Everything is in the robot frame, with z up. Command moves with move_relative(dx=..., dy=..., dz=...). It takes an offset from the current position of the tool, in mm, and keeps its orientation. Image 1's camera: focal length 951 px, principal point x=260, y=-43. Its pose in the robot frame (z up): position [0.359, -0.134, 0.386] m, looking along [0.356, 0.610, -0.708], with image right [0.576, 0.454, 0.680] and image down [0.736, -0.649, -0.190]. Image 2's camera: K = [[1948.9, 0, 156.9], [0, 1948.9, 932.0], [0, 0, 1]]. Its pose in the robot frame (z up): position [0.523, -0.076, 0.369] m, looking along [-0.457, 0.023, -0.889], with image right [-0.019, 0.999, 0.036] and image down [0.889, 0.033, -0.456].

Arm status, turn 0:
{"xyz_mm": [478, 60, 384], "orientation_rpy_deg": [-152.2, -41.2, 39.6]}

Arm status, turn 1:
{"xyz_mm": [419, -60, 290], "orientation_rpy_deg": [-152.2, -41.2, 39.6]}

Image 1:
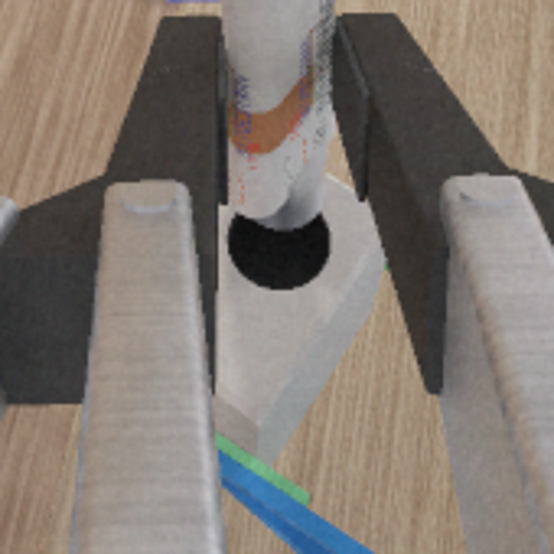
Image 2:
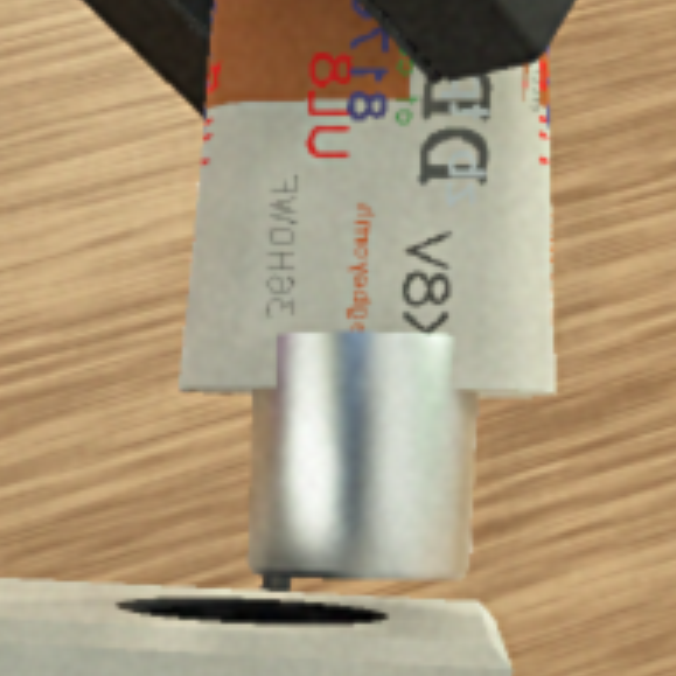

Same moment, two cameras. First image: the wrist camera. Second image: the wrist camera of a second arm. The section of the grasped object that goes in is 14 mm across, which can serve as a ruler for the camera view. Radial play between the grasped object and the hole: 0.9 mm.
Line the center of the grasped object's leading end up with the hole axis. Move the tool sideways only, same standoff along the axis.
move_relative(dx=2, dy=-7, dz=2)
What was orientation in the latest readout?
[-152.2, -41.2, 39.6]
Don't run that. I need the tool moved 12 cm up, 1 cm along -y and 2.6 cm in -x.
move_relative(dx=-26, dy=-10, dz=120)
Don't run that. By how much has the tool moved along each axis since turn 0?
[-59, -120, -94]
